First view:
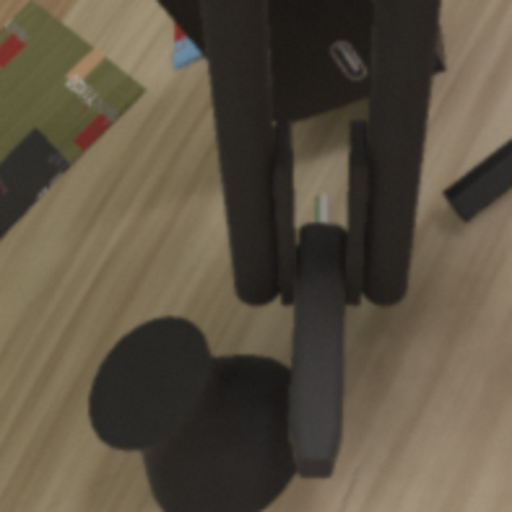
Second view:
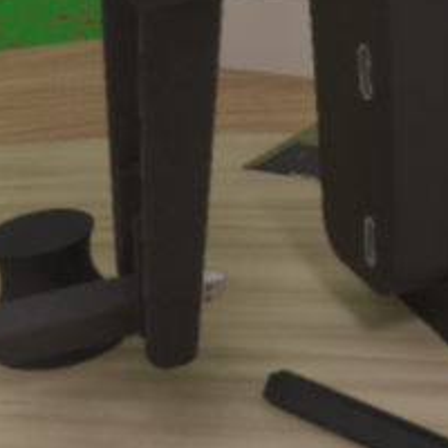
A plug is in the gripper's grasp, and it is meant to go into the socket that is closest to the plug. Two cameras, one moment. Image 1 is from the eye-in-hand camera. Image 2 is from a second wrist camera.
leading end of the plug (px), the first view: (322, 209)
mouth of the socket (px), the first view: (348, 61)
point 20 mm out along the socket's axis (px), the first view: (351, 143)
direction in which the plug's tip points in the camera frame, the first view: [0.02, -0.90, 0.43]
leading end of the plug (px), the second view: (224, 284)
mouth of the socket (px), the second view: (370, 242)
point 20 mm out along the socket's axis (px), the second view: (267, 264)
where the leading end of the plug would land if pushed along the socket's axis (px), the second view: (350, 256)
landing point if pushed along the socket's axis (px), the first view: (322, 99)
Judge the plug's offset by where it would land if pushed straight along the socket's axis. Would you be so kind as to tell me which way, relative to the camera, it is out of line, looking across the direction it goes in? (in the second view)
Away from the camera
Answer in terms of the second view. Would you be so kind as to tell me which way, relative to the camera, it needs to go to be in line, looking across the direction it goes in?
Toward the camera
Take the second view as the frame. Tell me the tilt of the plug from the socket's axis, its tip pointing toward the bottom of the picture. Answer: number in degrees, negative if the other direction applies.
1
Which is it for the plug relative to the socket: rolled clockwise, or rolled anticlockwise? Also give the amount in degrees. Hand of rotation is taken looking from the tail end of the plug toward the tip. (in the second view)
clockwise, 27 degrees
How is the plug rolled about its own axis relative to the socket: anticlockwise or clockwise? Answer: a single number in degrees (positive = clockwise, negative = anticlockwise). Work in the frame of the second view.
27
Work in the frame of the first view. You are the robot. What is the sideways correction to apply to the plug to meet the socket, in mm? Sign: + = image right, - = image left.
+4.7 mm
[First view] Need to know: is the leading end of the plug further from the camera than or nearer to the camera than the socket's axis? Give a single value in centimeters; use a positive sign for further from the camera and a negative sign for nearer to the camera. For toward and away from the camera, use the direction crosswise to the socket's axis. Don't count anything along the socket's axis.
0.95
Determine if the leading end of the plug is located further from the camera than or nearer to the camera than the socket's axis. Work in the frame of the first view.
further
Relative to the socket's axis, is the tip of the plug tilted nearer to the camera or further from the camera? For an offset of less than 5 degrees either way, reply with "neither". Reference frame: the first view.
neither
